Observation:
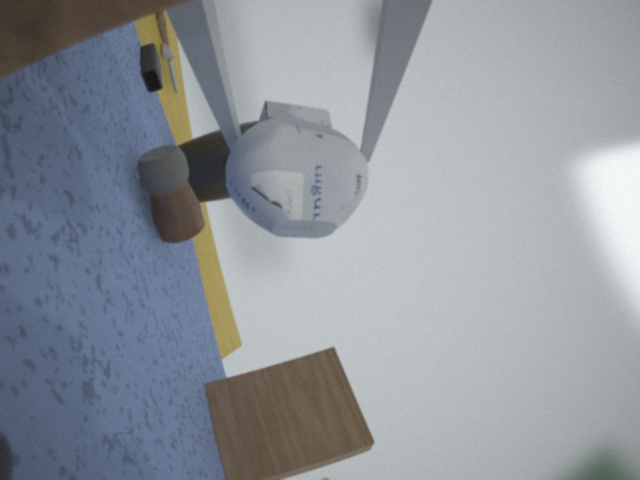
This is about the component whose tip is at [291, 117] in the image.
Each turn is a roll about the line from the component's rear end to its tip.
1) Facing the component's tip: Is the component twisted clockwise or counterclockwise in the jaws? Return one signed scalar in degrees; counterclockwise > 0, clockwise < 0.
19

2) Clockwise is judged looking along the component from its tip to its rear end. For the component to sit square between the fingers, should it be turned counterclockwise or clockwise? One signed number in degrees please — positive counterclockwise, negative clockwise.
-19
